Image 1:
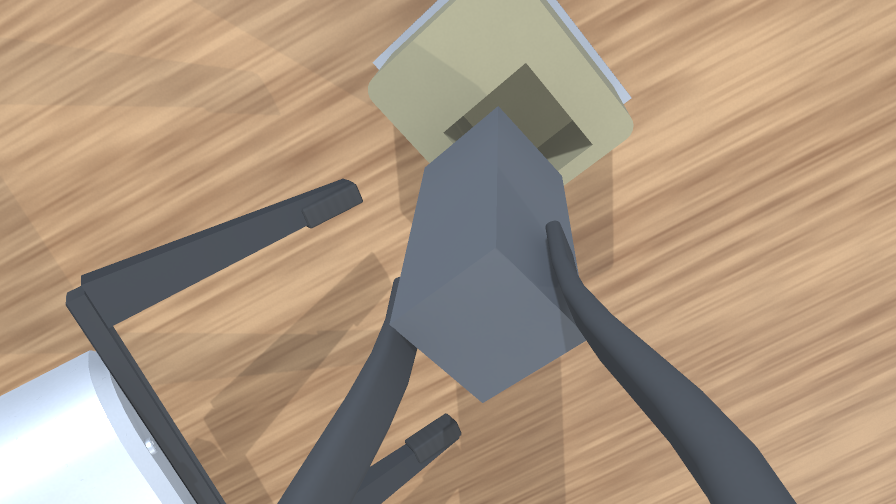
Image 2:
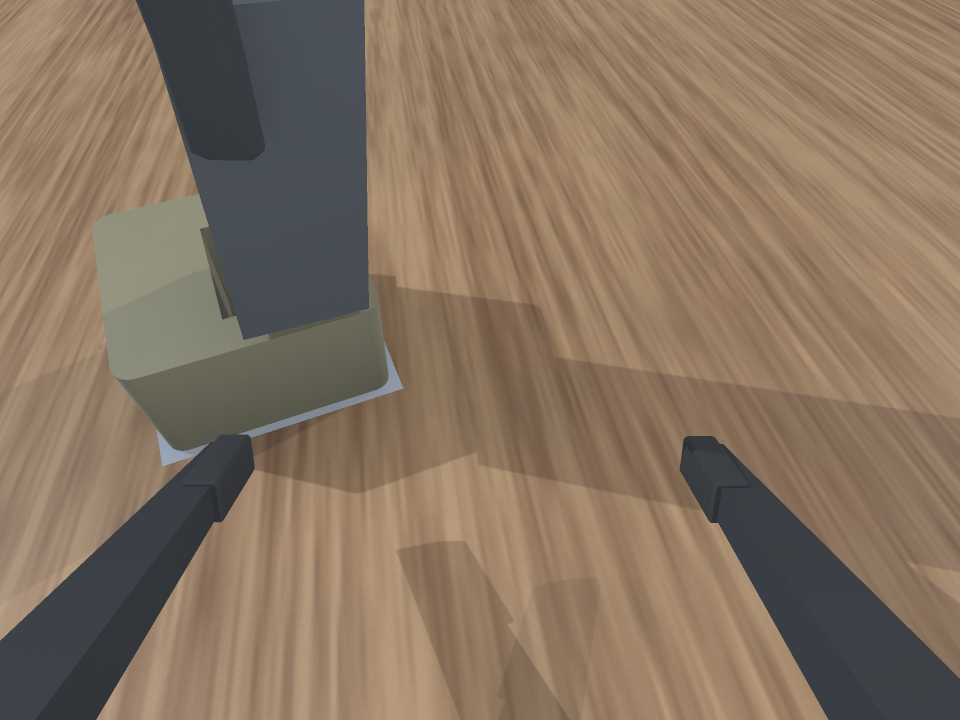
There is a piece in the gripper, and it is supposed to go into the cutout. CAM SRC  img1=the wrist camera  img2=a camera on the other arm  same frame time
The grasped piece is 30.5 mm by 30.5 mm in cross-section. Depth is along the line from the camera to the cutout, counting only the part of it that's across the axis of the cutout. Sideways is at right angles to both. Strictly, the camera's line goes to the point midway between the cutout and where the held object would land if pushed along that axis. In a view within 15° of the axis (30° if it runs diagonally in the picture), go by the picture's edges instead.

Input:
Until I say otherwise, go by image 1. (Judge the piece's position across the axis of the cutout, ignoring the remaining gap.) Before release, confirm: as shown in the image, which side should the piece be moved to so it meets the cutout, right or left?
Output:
Right
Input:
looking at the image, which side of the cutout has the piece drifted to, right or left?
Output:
left
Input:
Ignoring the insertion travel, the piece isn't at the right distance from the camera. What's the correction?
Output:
Bring it closer to the camera.
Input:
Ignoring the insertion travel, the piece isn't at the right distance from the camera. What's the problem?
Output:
It's too far from the camera.
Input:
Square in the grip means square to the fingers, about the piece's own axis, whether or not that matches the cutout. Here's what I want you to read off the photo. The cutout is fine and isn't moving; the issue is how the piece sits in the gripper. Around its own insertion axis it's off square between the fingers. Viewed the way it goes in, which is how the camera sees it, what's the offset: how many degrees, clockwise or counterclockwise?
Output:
18.9 degrees counterclockwise
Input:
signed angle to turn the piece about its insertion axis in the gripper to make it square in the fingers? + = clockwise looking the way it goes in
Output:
+18.9°
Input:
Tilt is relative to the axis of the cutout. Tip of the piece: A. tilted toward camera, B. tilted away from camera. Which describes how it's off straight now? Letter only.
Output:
A
